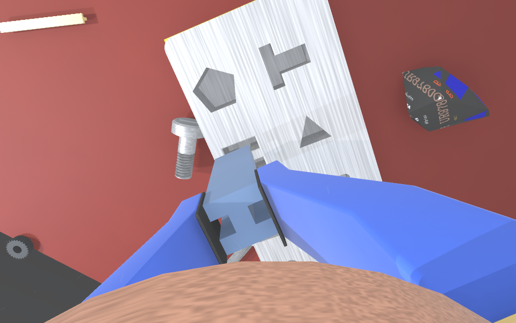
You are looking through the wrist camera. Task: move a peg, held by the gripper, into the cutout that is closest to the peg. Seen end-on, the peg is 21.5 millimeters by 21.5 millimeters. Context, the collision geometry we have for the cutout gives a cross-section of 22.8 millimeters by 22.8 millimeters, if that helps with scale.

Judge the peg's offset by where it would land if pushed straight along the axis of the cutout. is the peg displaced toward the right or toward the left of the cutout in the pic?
toward the left
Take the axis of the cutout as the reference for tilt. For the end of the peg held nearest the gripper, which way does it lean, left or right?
right
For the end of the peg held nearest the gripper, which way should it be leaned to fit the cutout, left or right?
left
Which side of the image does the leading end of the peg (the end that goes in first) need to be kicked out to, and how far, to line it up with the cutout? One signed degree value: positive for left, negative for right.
-3°
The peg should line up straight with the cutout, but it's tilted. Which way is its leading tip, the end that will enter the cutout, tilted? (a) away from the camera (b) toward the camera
a
